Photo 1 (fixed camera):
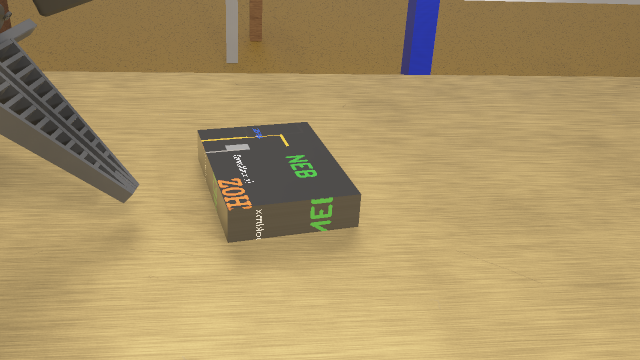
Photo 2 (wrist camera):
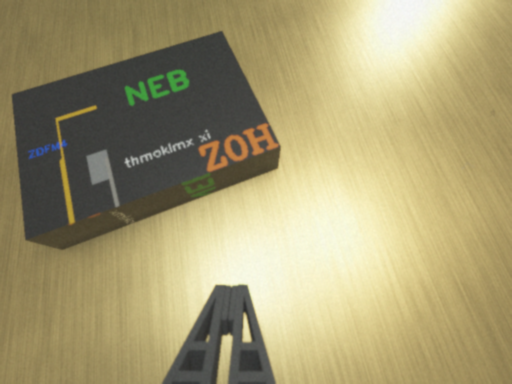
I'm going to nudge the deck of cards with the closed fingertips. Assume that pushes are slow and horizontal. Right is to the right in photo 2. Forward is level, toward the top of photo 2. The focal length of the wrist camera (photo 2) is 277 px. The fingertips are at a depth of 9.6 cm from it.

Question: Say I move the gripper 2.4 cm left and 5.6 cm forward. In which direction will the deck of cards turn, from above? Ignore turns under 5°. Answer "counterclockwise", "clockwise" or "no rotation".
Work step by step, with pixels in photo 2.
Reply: The push goes from (232, 292) to (180, 151).
In photo 2, it goes mostly up.
The center of mass is at (148, 132). Projected to the push's height, it's at (145, 128).
The push's line passes right of the center of mass.
Pushing up, right of the center of mass, turns it counterclockwise.
Answer: counterclockwise

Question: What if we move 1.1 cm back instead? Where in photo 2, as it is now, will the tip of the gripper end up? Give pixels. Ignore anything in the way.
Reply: (231, 327)
